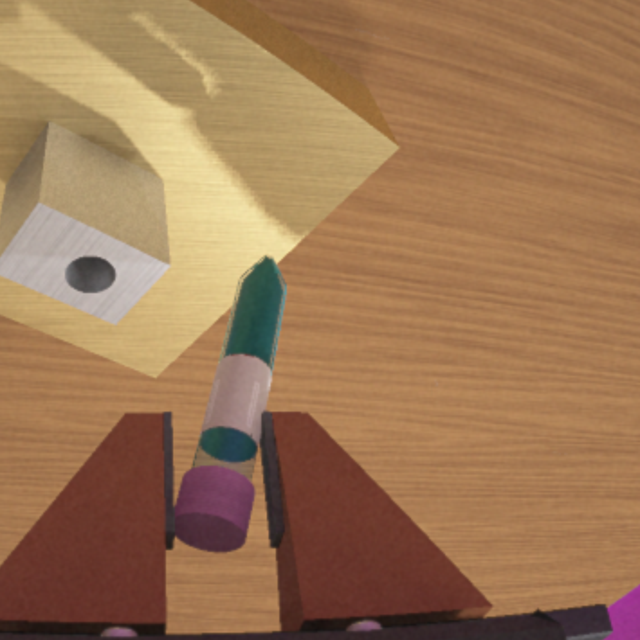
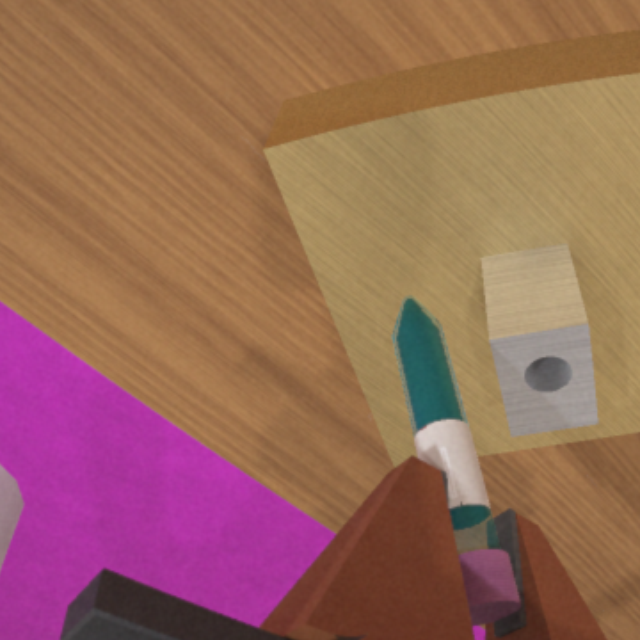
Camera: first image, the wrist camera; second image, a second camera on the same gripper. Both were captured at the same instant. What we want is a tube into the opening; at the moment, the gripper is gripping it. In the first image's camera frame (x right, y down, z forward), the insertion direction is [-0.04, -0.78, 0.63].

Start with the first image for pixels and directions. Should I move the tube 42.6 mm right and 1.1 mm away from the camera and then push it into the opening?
No. That move goes the wrong way. Tilt the tube's back end 15.9° right and 2.4° away from the camera, pivoting on its leading end. Shift the tube 42.6 mm left and 1.1 mm away from the camera. Then slide it straight in.
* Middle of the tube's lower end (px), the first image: (268, 259)
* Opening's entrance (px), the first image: (90, 275)
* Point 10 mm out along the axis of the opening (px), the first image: (89, 304)
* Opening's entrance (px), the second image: (548, 374)
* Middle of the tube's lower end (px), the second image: (408, 299)
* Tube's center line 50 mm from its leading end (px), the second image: (456, 493)
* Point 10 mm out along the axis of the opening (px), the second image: (553, 402)
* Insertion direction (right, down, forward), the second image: [0.03, -0.76, 0.65]
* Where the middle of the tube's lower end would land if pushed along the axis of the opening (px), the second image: (409, 295)
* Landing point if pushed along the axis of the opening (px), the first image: (267, 255)
